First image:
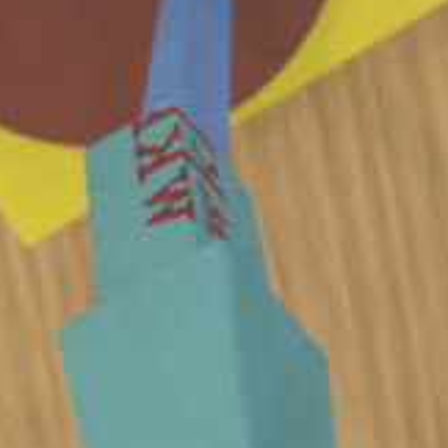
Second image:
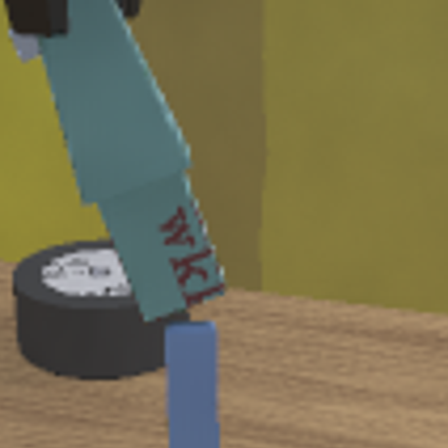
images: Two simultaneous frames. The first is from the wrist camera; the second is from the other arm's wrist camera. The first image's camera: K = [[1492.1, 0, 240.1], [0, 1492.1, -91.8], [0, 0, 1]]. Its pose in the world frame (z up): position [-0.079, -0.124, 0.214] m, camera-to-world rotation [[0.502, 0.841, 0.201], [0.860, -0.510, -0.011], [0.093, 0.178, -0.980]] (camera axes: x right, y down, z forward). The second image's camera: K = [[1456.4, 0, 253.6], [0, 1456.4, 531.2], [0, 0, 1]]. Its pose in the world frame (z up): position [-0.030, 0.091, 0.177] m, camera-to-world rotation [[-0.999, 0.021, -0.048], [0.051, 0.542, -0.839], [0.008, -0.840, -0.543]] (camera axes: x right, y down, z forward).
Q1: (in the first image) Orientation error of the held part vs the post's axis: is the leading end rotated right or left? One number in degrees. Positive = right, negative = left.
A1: -10
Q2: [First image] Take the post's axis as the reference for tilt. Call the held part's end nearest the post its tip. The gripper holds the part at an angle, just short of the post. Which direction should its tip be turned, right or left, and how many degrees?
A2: Right, 10 degrees
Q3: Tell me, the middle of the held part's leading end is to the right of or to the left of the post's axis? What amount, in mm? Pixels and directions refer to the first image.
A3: 1.4 mm left
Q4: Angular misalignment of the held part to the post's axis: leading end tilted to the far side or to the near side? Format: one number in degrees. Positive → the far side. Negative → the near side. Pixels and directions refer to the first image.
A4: -17
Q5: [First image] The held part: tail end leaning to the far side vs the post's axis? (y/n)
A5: yes
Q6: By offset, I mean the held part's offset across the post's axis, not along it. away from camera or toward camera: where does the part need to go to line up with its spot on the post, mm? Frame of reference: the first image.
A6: toward camera, 2.2 mm
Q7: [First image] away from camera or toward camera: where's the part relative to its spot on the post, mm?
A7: away from camera, 2.2 mm
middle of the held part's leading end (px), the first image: [168, 172]
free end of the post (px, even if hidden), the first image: [185, 141]
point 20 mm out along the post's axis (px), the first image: [177, 229]
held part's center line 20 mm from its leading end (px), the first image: [191, 323]
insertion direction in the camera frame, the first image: [0.00, -0.24, 0.97]
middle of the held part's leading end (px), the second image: [184, 300]
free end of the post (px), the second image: [190, 322]
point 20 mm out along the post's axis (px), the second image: [188, 208]
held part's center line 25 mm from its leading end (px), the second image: [132, 164]
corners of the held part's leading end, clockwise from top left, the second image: [143, 306], [224, 277], [227, 294], [143, 324]
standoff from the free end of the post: 3.3 mm
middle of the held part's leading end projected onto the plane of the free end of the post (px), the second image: [185, 318]
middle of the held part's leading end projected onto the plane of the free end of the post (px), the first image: [169, 159]
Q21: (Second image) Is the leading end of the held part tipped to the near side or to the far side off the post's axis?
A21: near side
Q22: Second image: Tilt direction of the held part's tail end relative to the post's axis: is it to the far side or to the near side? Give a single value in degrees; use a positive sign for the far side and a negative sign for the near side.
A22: 2
